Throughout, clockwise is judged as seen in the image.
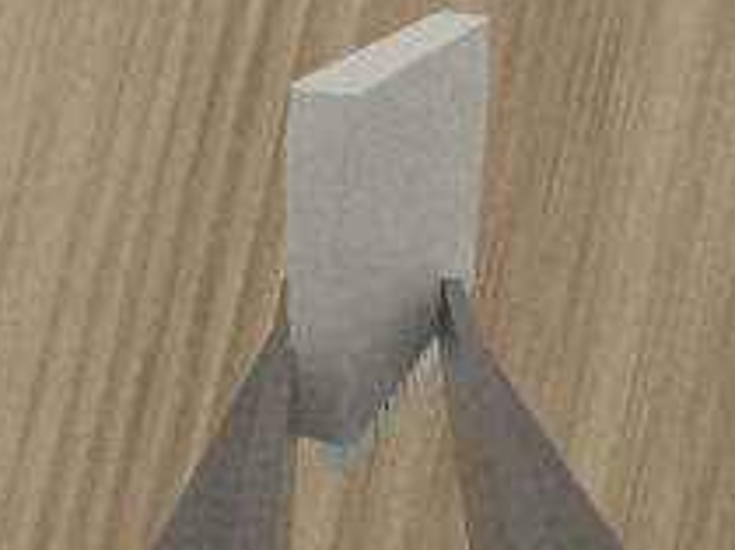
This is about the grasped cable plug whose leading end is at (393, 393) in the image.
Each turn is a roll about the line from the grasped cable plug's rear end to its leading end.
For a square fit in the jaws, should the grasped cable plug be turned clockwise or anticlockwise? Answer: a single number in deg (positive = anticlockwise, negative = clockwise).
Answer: 26

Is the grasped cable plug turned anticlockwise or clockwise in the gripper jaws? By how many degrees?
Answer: Clockwise, 26°
